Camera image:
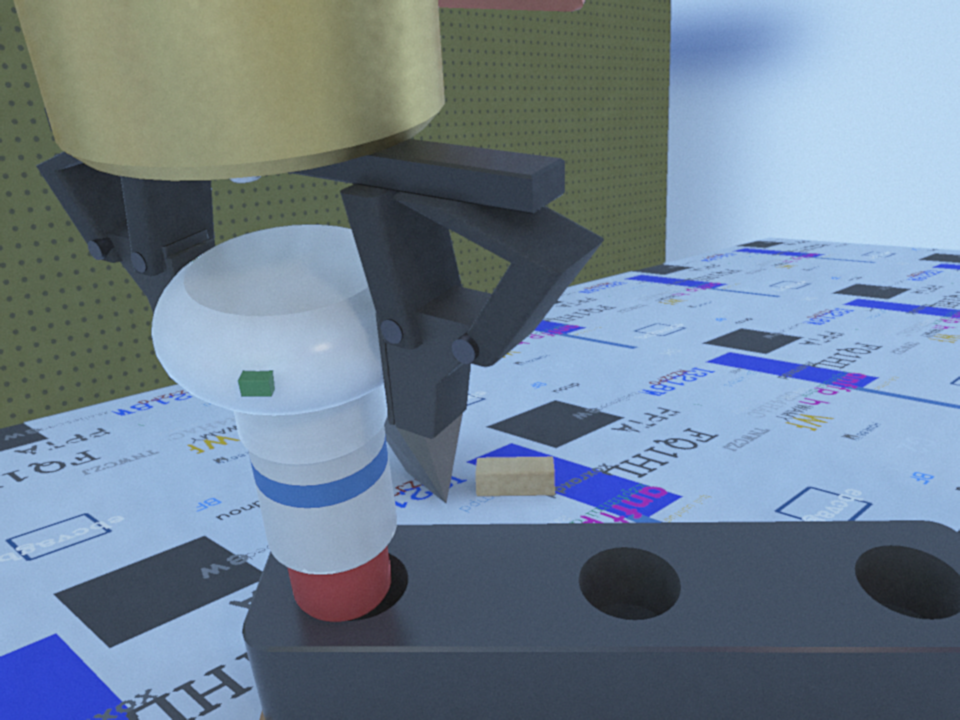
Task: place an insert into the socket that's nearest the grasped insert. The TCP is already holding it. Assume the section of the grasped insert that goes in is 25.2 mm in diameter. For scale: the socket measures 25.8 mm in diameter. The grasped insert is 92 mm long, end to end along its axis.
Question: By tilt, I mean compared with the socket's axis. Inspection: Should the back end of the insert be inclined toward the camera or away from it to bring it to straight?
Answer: The back end should be inclined 4° away from the camera.
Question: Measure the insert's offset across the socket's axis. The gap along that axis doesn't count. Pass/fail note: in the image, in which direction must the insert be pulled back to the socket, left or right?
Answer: Right
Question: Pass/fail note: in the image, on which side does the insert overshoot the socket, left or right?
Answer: Left
